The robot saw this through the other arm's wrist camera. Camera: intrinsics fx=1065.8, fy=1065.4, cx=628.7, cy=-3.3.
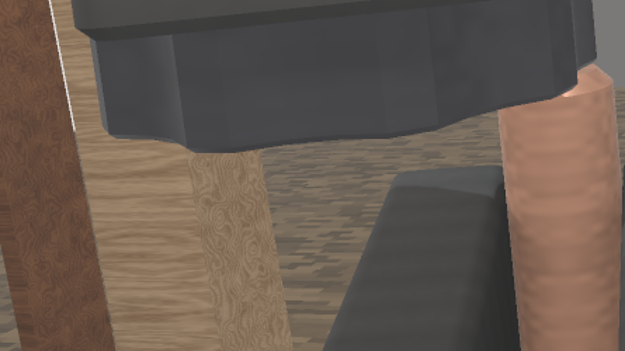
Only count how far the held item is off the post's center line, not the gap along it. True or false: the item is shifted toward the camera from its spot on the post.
True
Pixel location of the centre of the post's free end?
[553, 70]
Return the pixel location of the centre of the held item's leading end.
[363, 88]
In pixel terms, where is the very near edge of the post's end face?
[557, 78]
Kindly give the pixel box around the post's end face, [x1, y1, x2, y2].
[510, 61, 596, 79]
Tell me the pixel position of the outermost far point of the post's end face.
[549, 62]
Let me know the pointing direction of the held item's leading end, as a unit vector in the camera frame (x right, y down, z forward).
[0.08, 0.99, 0.13]
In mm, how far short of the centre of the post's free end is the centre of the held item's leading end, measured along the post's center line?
3.8 mm
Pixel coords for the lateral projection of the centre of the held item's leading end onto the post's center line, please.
[548, 19]
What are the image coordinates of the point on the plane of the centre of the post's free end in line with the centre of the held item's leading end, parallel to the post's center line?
[371, 155]
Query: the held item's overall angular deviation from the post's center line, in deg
0°
